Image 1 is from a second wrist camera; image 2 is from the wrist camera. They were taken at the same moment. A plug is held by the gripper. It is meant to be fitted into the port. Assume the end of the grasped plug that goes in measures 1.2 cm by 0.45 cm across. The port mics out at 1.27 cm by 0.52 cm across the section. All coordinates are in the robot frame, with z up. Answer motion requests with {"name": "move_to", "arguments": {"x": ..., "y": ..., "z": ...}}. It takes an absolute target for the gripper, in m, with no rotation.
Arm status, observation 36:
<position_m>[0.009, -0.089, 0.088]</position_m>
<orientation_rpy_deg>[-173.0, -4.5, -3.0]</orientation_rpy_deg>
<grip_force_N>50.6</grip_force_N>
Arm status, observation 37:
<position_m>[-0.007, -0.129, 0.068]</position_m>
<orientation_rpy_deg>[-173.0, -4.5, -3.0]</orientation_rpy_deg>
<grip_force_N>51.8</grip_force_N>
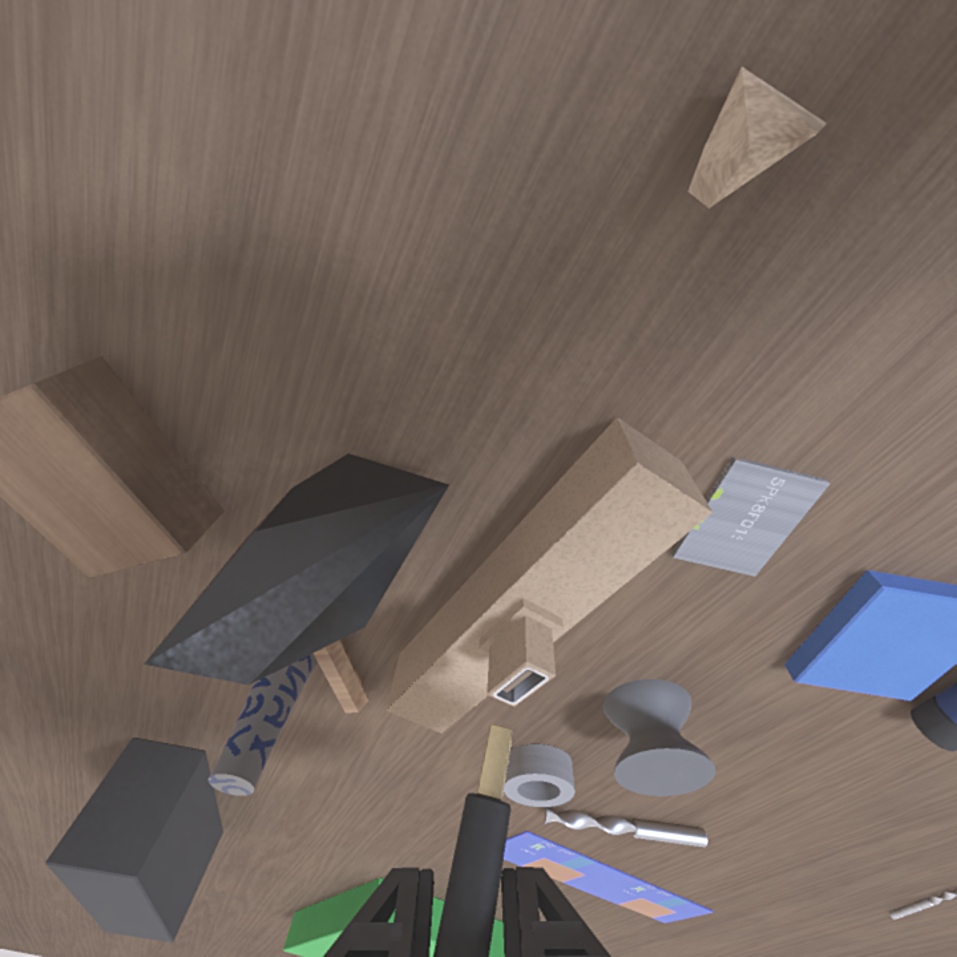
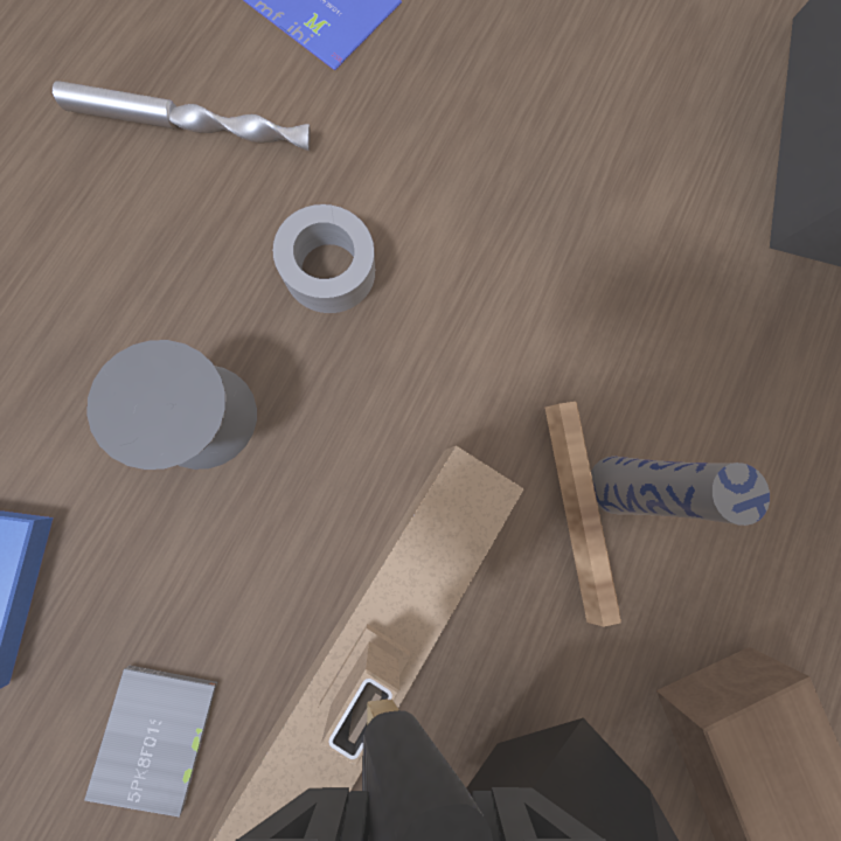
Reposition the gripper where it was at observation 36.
{"name": "move_to", "arguments": {"x": 0.009, "y": -0.089, "z": 0.088}}
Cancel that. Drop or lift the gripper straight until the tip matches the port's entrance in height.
{"name": "move_to", "arguments": {"x": -0.007, "y": -0.129, "z": 0.058}}
